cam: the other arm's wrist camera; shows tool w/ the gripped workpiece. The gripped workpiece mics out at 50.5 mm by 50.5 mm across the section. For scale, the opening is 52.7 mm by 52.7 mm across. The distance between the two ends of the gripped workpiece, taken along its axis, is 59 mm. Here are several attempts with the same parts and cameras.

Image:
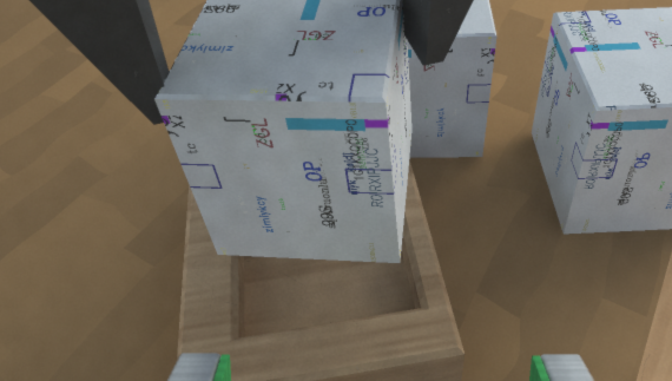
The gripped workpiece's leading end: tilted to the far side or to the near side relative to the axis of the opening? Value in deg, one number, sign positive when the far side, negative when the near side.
0

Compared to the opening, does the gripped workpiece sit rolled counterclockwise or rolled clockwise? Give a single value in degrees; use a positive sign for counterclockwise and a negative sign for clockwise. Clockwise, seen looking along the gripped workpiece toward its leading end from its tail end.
-15

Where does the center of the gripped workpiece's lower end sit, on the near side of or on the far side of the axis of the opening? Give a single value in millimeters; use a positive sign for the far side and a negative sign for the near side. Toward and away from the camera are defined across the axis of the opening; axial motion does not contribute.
4.6

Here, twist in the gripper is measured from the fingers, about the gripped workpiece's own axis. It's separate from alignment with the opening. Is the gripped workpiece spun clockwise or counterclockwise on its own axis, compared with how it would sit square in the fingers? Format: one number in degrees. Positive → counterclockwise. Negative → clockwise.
-24

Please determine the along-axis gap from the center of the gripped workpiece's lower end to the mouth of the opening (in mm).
20.6 mm

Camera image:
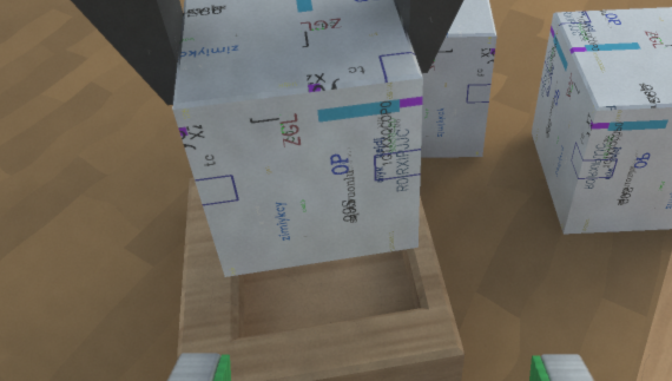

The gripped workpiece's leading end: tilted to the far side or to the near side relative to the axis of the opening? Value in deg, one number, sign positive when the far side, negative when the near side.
0

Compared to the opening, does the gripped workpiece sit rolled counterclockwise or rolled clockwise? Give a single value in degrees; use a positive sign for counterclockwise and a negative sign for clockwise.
0

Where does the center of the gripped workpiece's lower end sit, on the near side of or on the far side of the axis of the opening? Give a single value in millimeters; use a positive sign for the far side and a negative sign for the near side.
0.0

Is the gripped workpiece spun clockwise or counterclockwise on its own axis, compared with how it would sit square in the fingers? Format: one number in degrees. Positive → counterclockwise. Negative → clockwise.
0

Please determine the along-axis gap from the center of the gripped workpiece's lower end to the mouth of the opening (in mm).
25.4 mm
